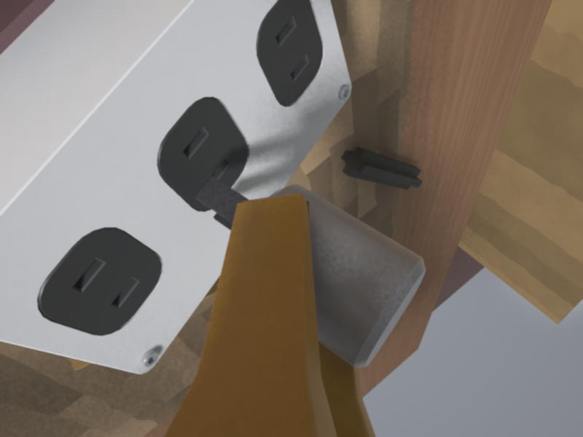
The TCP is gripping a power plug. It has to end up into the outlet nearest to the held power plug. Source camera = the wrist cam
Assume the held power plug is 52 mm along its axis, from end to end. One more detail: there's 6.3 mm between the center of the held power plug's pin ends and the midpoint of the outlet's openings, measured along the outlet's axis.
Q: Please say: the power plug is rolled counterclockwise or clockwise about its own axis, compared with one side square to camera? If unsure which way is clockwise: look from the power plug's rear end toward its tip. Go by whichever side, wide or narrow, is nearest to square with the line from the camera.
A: Clockwise
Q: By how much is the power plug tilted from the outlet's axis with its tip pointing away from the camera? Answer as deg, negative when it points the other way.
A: -8
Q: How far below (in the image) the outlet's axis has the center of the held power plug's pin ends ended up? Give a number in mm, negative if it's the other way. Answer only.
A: 8
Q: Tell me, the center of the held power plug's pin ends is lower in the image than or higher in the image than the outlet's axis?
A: Lower
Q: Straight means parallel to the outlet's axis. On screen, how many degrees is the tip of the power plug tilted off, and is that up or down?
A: 4°, up
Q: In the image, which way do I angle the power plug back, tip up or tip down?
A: Tip down
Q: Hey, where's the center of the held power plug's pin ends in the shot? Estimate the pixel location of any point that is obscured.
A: (212, 198)
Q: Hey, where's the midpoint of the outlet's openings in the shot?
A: (208, 158)
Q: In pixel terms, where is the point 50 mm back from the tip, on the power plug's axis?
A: (389, 315)
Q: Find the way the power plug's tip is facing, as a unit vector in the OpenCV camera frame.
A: [-0.80, -0.50, 0.34]
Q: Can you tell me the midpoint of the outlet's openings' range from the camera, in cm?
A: 11.2 cm
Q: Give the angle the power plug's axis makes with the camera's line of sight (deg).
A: 59 degrees
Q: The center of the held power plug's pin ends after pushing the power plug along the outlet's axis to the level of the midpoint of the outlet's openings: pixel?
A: (195, 188)
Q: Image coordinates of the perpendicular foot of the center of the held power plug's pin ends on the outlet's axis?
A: (226, 166)
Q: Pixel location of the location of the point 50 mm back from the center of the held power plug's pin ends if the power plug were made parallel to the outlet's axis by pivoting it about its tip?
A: (392, 298)
